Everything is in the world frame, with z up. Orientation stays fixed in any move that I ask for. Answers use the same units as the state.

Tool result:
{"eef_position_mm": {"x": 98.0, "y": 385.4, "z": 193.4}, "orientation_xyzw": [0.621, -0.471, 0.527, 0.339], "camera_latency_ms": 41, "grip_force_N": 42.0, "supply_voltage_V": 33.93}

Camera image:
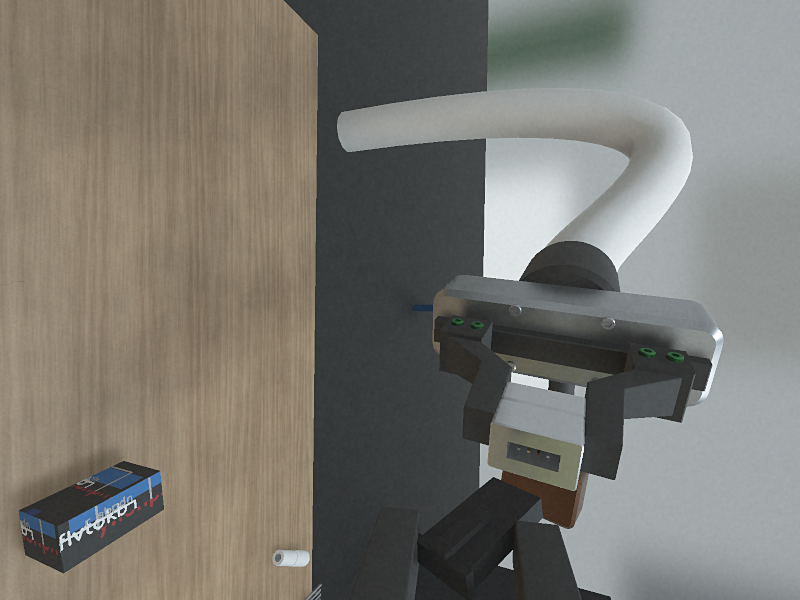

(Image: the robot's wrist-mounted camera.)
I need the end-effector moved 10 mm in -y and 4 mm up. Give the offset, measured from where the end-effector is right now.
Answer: {"x": 0.0, "y": -10.0, "z": 4.0}
